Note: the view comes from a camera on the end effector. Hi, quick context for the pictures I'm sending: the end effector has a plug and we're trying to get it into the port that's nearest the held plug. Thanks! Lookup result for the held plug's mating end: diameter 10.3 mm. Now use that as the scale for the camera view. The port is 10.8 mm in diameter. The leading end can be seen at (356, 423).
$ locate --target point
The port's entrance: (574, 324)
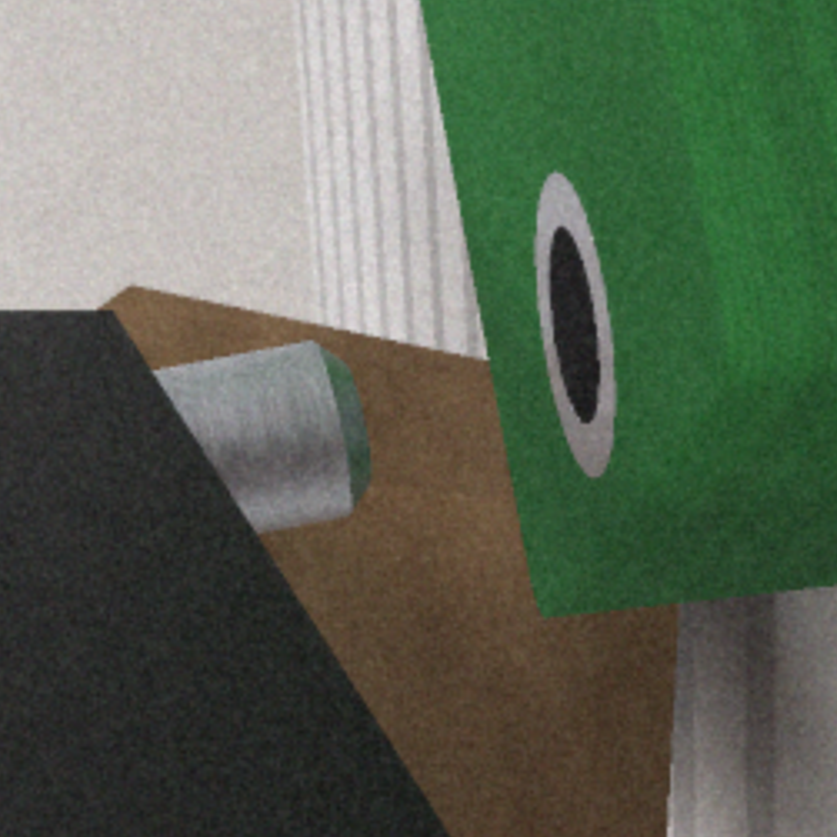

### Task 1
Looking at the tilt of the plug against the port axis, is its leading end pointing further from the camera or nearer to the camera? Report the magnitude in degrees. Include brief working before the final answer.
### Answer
If it were straight, the plug would be seen about 83° from end-on
It's seen about 82° from end-on
Its tail end leans 83 - 82 = 1° nearer to the camera, so its leading end points further from the camera
=> further, 1°
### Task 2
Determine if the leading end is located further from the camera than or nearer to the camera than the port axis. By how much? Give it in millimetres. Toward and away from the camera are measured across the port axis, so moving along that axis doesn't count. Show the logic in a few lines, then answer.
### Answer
Leading end at (356, 423), port at (574, 324)
Gap along the axis ≈ 11.1 mm
Pushed straight in, it lands at (551, 400)
Its miss has a component of 32.7 px further from the camera
Scale that way ≈ 3.88 px/mm
Offset = 32.7 / 3.88 = 8.4 mm
=> further, 8.4 mm
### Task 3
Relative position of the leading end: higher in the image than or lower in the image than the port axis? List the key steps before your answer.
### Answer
Leading end at (356, 423), port at (574, 324)
Gap along the axis ≈ 11.1 mm
Pushed straight in, it lands at (551, 400)
Its miss has a component of 72.1 px toward the bottom of the picture
Scale that way ≈ 18.06 px/mm
Offset = 72.1 / 18.06 = 4.0 mm
=> lower
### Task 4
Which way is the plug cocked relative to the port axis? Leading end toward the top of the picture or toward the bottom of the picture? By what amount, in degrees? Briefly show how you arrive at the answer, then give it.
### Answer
Leading end at (356, 423)
10 mm back along its center line: (183, 456)
If it were straight, that would be at (181, 444)
The difference has a component of 11.9 px toward the bottom of the picture
At about 17.37 px/mm, that's 11.9 / 17.37 = 0.7 mm
Its tail end leans asin(0.7 / 10) = 4° that way, so its leading end points toward the top of the picture
=> up, 4°
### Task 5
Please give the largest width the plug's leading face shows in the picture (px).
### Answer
125 px
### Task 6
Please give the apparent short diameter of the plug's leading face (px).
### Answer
18 px
